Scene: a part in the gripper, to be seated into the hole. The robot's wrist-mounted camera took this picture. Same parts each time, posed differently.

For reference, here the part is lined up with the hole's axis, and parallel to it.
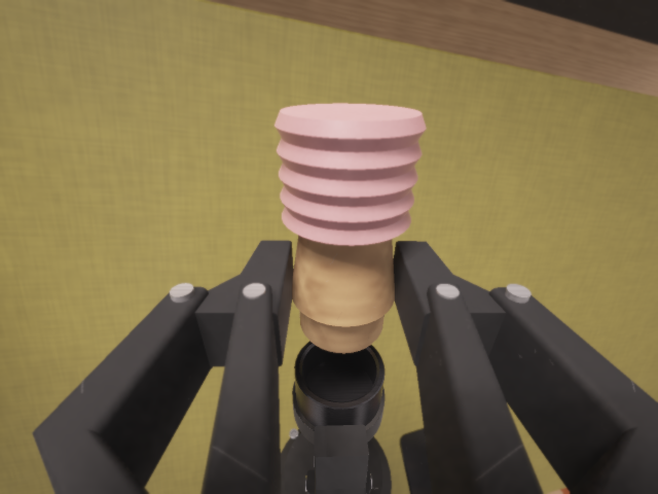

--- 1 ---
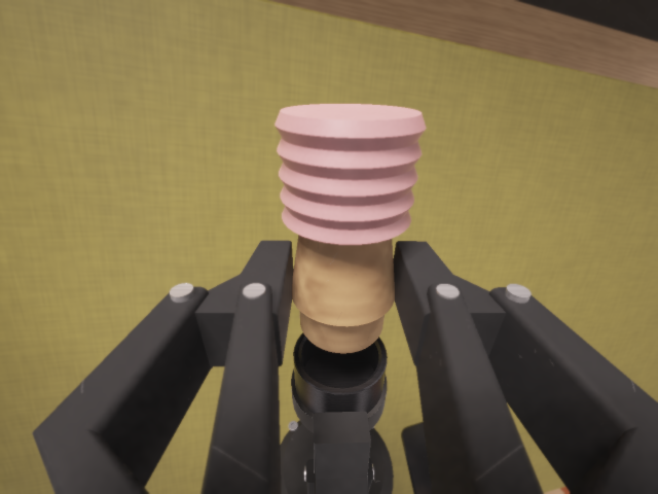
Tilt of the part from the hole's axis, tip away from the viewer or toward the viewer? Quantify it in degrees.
0°
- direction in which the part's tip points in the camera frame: [-0.01, 0.86, 0.50]
